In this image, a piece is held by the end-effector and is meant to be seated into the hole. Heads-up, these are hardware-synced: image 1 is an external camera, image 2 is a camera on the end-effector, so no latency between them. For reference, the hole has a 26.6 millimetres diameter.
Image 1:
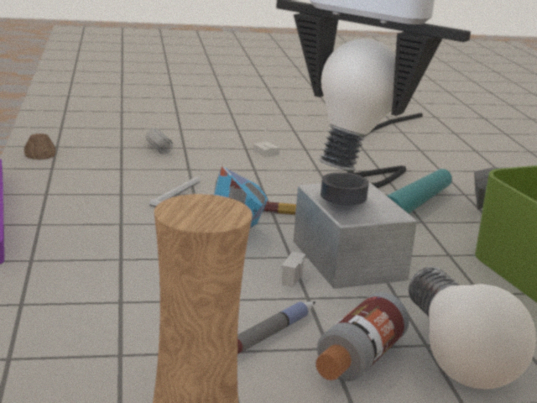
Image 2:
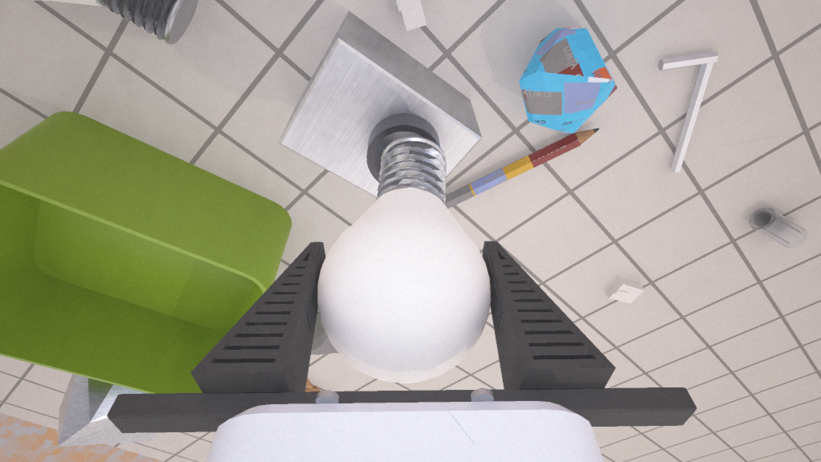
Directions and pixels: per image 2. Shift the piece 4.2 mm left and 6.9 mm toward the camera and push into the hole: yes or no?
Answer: No. That move goes the wrong way. Swing the piece's rear end 5° right and 16° toward the camera, pivoting on its leading end. Move the piece 4.2 mm left and 6.9 mm away from the camera. Then push it straight in.
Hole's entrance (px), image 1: (345, 180)
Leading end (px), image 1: (336, 165)
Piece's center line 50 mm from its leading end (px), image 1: (359, 93)
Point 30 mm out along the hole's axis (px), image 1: (349, 138)
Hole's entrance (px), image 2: (404, 159)
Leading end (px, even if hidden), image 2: (414, 159)
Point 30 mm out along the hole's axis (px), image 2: (404, 201)
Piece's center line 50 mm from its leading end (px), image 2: (405, 270)
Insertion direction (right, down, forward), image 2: [-0.02, -0.64, 0.77]
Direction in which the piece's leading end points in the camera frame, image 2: [0.06, -0.83, 0.56]
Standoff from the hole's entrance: 11.3 mm
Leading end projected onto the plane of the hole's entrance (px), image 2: (413, 145)
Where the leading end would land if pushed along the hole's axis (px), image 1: (334, 181)
